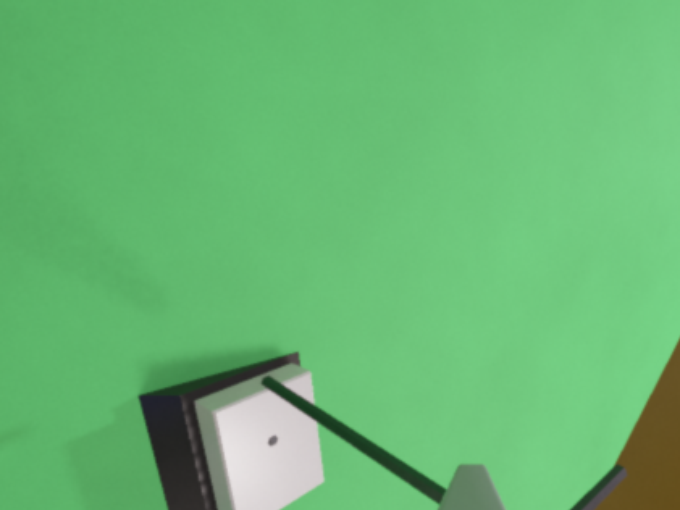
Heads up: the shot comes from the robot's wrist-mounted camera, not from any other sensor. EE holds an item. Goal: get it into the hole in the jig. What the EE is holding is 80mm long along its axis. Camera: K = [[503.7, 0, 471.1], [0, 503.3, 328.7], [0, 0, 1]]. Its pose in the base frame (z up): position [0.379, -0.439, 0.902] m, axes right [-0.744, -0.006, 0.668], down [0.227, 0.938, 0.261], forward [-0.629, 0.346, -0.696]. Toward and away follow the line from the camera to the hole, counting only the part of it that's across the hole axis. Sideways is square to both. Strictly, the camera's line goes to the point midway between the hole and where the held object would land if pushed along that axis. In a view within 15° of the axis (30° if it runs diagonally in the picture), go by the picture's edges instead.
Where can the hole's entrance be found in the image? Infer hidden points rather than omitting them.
[272, 440]

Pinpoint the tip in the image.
[266, 381]

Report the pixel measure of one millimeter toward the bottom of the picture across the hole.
3.9

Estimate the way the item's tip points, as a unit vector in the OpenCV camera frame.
[-0.75, -0.27, 0.61]

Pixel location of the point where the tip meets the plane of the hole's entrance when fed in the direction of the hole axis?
[242, 370]

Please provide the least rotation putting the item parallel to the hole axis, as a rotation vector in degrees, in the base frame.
[2, -5, 0]

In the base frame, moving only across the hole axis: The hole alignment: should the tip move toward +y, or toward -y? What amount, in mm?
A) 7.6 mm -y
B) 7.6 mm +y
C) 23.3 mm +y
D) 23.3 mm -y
C

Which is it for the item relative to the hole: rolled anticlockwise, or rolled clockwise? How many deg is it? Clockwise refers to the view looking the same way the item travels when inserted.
Unclear from this view: somewhere between 27.0° clockwise and 18.0° anticlockwise. A closer look or another angle would help.

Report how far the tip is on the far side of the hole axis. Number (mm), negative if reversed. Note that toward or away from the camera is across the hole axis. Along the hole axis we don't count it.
-20.4

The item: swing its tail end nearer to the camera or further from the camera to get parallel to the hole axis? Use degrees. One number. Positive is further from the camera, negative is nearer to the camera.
2.0

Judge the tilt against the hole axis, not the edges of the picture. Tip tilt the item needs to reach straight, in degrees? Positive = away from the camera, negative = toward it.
-2.0°

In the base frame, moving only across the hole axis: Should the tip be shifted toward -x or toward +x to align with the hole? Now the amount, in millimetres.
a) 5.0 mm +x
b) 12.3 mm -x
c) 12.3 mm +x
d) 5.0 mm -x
d
